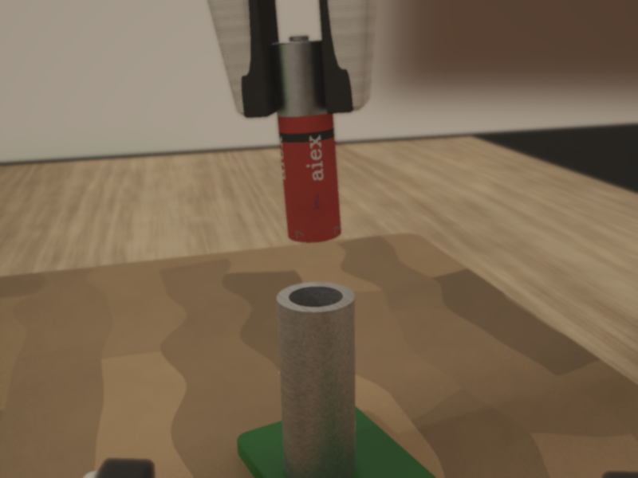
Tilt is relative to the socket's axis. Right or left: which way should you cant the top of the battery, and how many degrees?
Right, 3 degrees
